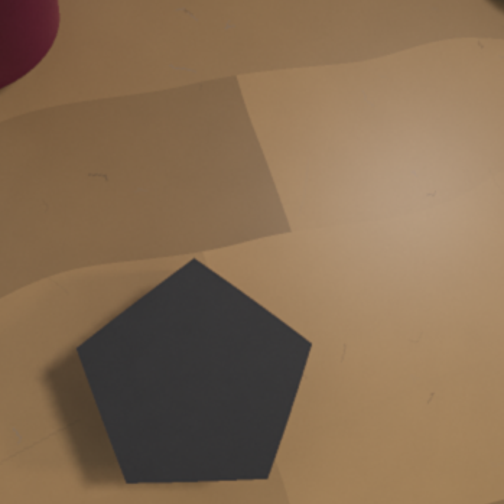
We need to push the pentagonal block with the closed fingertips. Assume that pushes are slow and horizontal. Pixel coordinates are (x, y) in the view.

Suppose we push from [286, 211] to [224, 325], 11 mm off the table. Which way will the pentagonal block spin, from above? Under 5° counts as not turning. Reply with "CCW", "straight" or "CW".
straight
